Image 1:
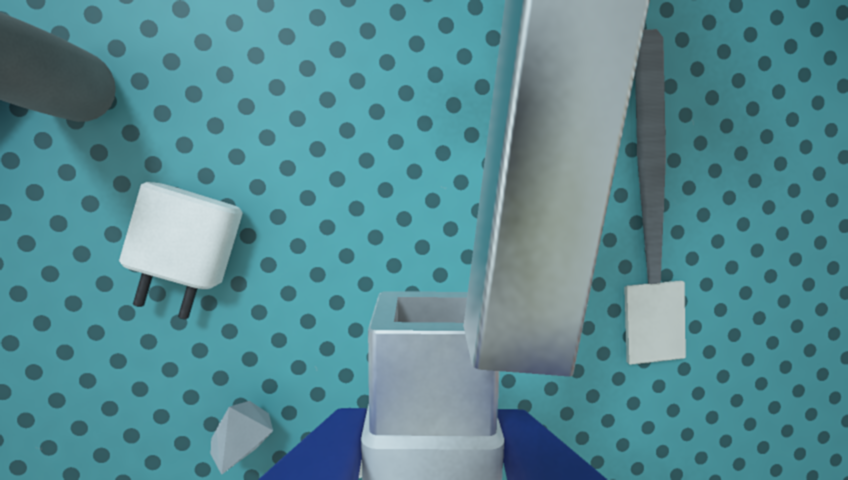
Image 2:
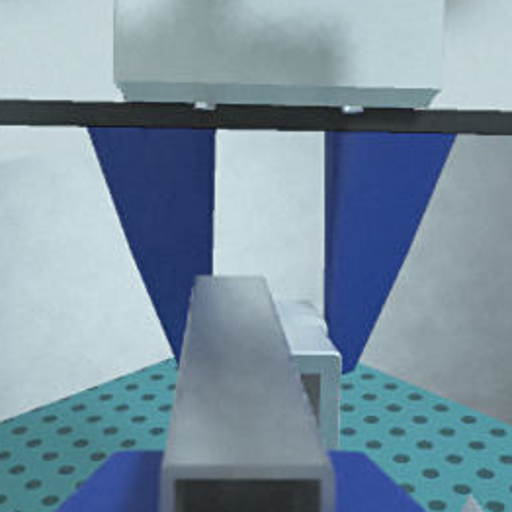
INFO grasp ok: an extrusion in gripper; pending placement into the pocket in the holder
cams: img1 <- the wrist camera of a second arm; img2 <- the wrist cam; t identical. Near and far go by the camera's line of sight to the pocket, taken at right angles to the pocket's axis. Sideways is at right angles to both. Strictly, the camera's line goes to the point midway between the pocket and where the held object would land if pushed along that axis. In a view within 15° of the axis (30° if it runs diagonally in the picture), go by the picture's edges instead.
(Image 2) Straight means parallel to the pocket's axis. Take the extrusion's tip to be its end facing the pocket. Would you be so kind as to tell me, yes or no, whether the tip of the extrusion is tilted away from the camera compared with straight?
Yes
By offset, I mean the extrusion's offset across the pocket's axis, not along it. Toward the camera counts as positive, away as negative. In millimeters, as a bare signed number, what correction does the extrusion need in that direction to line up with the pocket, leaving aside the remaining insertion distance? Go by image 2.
-24.7
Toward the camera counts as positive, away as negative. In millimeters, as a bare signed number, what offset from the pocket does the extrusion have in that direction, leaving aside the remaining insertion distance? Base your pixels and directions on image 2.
24.7
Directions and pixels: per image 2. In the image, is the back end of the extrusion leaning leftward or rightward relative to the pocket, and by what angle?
Leftward, 2.6°
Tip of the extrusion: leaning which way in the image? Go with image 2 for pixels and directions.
Right
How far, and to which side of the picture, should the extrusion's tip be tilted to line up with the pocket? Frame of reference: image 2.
2.6° to the left
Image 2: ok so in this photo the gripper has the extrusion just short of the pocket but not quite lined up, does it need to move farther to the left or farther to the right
farther to the right
